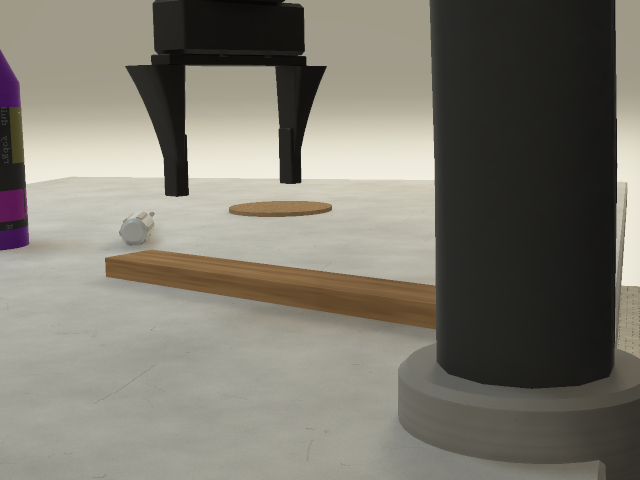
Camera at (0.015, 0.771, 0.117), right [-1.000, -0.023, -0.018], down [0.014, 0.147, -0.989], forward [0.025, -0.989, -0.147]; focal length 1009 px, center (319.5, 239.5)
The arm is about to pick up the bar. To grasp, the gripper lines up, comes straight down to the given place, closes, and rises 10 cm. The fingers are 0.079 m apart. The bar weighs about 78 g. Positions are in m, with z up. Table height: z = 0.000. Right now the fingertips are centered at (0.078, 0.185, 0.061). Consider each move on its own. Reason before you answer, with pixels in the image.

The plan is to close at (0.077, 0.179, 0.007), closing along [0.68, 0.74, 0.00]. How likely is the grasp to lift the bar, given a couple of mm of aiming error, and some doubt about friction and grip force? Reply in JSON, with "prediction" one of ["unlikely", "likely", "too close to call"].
Open fingertips: (190, 287) and (289, 268)
Their height above the table: 0.007 m
Way in: clear.
The fingers overlap it by 0.006 m from their tips.
Width at the pads: 0.039 m
Once gripped, the pads press on it about 5° from head-on.
Weight: about 78 g
Center of mass: (275, 283), 0.028 m horizontally from the middle of where it's gripped
The pads can hold that.
Answer: {"prediction": "likely"}

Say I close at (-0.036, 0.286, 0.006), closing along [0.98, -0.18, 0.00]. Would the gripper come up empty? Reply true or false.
Open fingertips: (371, 315) and (533, 319)
Their height above the table: 0.006 m
Way in: clear.
The fingers overlap it by 0.007 m from their tips.
They meet a corner or a slope.
That's too steep for friction to hold.
Answer: true

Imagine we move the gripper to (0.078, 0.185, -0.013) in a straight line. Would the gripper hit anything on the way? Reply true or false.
Path of the gripper's tip: (236, 189) to (240, 312)
Height above the table: 0.061 m to -0.013 m
After 0.061 m, a finger hits the table at (181, 305).
Answer: true

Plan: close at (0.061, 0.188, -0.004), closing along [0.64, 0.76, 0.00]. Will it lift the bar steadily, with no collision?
Open fingertips: (218, 309) and (312, 287)
Their height above the table: -0.004 m
Way in: a finger hits the table at (315, 279).
Answer: No.

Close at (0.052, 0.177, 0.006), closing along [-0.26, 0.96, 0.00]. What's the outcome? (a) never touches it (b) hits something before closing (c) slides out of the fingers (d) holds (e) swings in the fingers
Open fingertips: (271, 267) and (298, 290)
Their height above the table: 0.006 m
Way in: a finger hits the bar at (293, 282).
Answer: b

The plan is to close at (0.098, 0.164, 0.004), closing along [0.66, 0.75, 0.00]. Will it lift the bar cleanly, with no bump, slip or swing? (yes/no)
Open fingertips: (159, 288) and (256, 269)
Their height above the table: 0.004 m
Way in: clear.
The fingers overlap it by 0.009 m from their tips.
Width at the pads: 0.039 m
Once gripped, the pads press on it head-on.
Weight: about 78 g
Center of mass: (275, 283), 0.053 m horizontally from the middle of where it's gripped
The pads can hold that.
Answer: yes

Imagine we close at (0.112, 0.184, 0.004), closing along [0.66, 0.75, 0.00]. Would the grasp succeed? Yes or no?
Open fingertips: (128, 294) and (231, 274)
Their height above the table: 0.004 m
Way in: a finger hits the bar at (227, 261).
Answer: No
